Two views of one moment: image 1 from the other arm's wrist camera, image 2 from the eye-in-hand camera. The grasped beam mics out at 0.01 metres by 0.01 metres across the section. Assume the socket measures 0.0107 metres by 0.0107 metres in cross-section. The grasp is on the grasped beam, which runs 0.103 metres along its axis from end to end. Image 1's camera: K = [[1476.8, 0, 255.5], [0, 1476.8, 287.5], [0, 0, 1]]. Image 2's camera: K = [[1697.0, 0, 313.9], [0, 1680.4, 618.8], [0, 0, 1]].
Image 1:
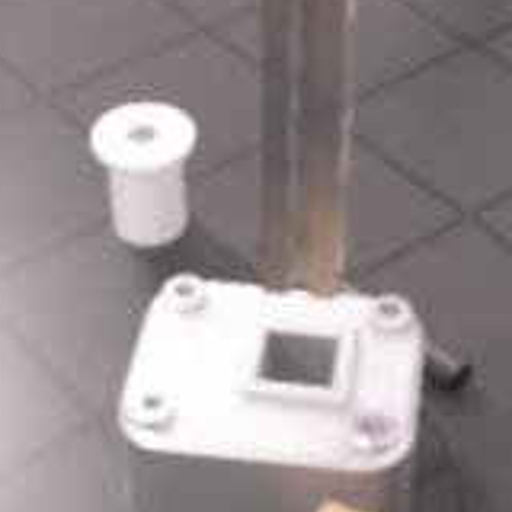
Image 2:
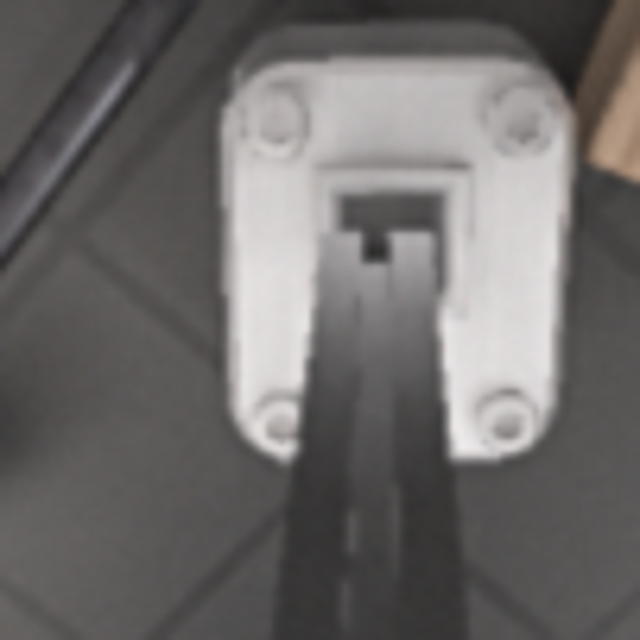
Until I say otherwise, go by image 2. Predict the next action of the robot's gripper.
Swing the grasped beam's rear end 2° to the right, pivoting on its leading end. Move the grasped beam 2.0 mm to the right and 0.6 mm further from the camera. Then push it straight in.
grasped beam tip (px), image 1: (303, 274)
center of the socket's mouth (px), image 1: (299, 354)
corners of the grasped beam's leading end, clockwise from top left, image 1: (273, 248), (343, 255), (335, 301), (262, 293)
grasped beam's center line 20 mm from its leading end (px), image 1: (306, 156)
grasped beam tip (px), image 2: (376, 287)
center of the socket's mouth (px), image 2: (392, 248)
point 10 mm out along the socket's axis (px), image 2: (397, 278)
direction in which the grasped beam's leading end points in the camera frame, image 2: [0.04, -0.47, 0.88]
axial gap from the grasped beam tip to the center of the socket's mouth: 13.7 mm
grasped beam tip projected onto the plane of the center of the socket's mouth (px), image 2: (371, 245)
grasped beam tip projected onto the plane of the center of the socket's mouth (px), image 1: (303, 344)
